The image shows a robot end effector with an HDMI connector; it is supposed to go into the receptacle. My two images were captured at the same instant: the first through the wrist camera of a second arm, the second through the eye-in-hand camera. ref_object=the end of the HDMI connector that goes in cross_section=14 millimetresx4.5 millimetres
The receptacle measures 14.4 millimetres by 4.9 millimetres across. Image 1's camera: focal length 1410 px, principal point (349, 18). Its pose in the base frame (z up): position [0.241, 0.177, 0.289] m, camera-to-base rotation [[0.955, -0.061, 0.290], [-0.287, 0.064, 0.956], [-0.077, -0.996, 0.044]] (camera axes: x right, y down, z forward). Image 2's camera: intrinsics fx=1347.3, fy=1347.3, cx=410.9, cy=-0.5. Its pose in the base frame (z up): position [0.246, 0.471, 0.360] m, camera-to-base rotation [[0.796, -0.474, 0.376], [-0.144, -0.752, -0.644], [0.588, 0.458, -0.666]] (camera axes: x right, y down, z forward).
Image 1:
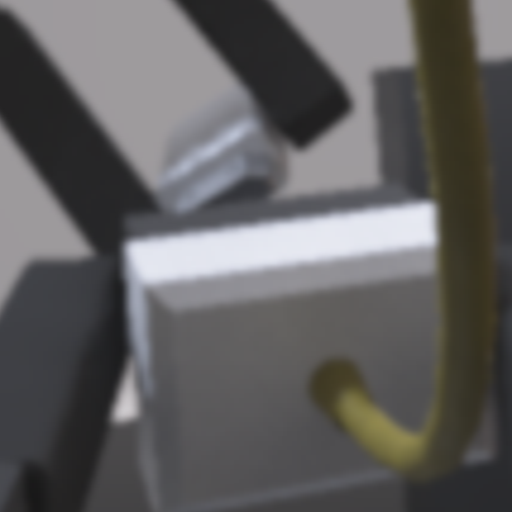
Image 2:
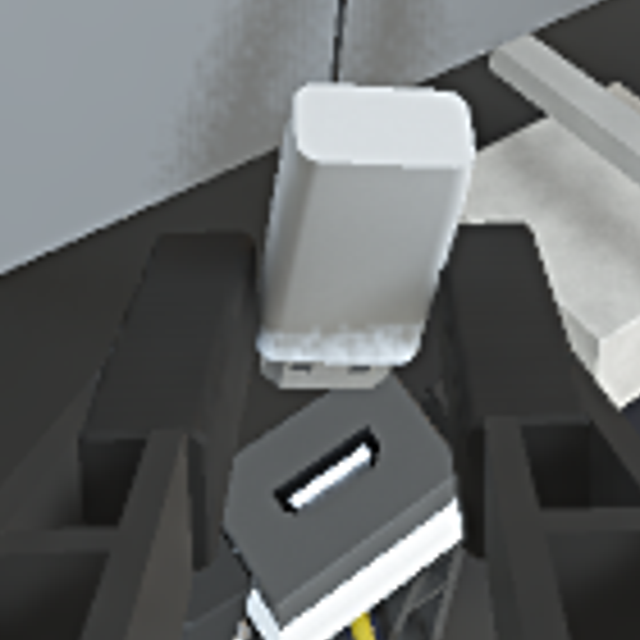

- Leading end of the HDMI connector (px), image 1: (221, 208)
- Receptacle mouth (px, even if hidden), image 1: (268, 285)
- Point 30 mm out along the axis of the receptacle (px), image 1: (208, 198)
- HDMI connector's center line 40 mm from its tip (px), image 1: (226, 127)
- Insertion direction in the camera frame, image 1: [0.30, 0.18, -0.94]
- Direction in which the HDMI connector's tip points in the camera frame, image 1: [0.07, 0.17, -0.98]
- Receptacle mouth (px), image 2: (330, 474)
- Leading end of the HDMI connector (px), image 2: (324, 371)
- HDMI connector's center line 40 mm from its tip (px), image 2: (383, 130)
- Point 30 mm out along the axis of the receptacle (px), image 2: (318, 379)
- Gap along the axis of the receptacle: 29 mm
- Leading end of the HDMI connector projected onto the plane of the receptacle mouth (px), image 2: (334, 462)
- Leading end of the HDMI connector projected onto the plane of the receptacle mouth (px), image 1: (280, 292)
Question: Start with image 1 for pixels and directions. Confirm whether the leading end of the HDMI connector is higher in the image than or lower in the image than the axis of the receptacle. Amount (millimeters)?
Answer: Lower, 1 mm
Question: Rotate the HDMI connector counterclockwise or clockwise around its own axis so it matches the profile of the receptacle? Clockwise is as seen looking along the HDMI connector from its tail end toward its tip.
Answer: Counterclockwise
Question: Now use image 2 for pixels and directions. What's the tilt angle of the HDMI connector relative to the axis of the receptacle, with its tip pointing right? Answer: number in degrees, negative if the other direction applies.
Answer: -11
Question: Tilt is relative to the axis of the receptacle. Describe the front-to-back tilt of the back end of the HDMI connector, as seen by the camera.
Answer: Leaning away from the camera
